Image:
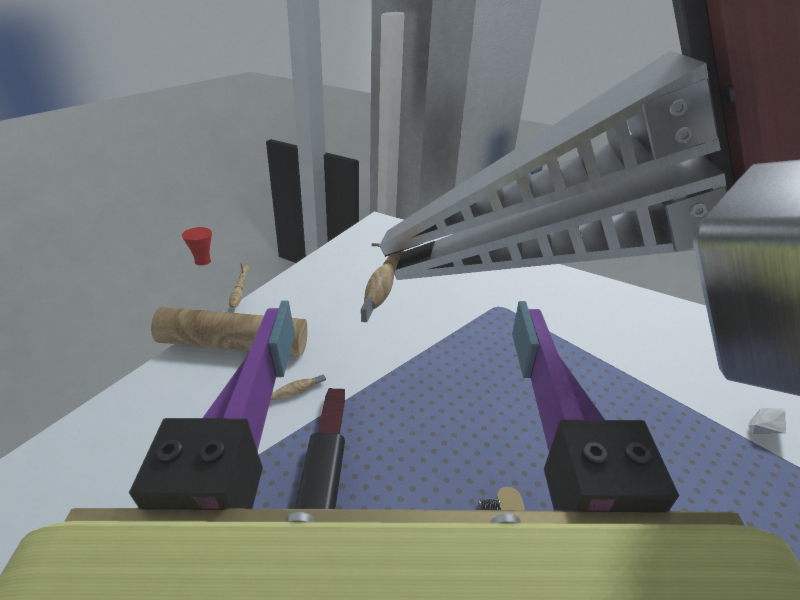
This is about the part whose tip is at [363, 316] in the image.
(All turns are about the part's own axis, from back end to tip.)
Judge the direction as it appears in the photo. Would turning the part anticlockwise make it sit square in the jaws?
Yes

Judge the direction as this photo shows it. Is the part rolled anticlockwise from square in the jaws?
No

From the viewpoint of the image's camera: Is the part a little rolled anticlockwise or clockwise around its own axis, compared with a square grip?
Clockwise

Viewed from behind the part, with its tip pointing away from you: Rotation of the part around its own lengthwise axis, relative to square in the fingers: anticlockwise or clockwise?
Anticlockwise
